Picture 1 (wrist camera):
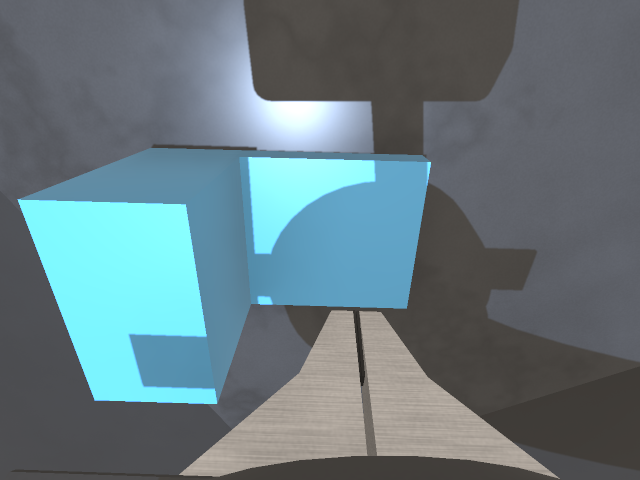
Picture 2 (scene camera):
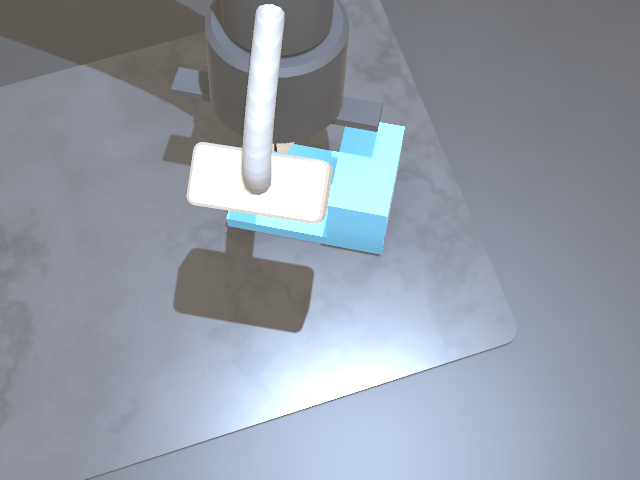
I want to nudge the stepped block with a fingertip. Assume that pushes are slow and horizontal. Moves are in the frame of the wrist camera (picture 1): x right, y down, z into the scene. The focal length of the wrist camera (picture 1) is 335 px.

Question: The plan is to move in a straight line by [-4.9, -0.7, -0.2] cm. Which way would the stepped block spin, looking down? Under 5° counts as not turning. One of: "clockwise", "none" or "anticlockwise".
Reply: none
